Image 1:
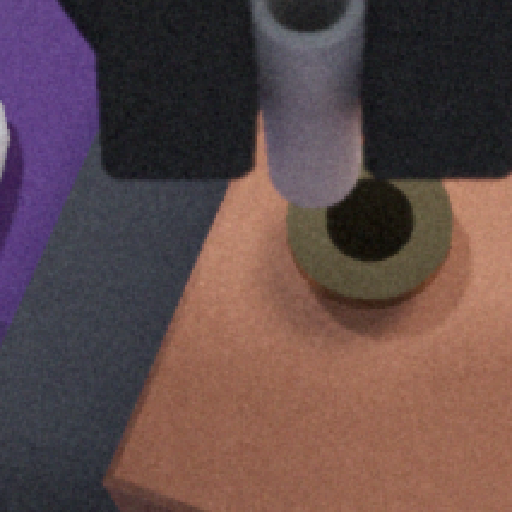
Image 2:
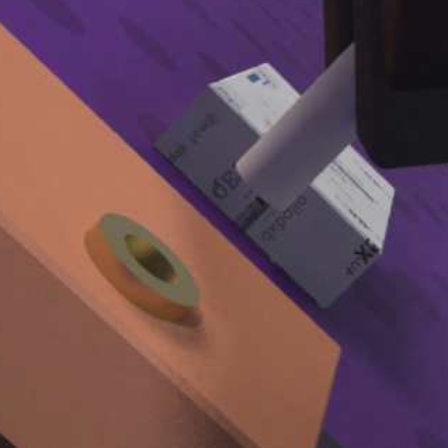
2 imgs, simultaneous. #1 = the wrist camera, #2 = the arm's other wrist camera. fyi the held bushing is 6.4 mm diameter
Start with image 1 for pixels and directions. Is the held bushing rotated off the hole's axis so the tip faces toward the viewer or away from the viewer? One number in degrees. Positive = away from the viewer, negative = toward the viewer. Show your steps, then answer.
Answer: If it were straight, the held bushing would be seen about 23° from end-on
It's seen about 23° from end-on
Its tail end leans 23 - 23 = 0°
Answer: 0
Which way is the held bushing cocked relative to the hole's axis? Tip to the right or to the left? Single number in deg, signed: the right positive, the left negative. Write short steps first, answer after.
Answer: Tip at (313, 165)
20 mm back along its center line: (308, 31)
If it were straight, that would be at (308, 31)
The difference has a component of 0.0 px to the right
At about 17.37 px/mm, that's 0.0 / 17.37 = 0.0 mm
Its tail end leans asin(0.0 / 20) = 0° that way
Answer: 0
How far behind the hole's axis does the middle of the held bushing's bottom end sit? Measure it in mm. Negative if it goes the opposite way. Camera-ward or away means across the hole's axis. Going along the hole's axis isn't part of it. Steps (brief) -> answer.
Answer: Image 1: tip at (313, 165), hole at (369, 219)
Image 2: tip at (260, 186), hole at (151, 259)
Let g be the gap along the axis, d the offset away from image 1's camera, and s the offset to the right in image 1
s ≈ -4.1 mm
In image 1 it looks 3.6 mm out along the axis: 0.35 g + 0.93 d + 0.04 s = 3.6
In image 2 it looks 12.1 mm out along the axis: 0.94 g - 0.11 d + 0.32 s = 12.1
Solving: g = 14.1 mm, d = -1.3 mm
Answer: -1.3
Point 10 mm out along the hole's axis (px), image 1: (372, 170)
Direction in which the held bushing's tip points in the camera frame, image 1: [0.02, 0.23, 0.97]
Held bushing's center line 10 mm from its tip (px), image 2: (332, 112)
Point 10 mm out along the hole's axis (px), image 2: (217, 190)
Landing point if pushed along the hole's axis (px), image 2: (163, 286)
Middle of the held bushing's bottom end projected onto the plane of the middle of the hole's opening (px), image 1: (316, 236)
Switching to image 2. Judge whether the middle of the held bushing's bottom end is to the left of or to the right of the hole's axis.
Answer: Right
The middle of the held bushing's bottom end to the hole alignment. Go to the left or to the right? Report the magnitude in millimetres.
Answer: Left, 2.7 mm
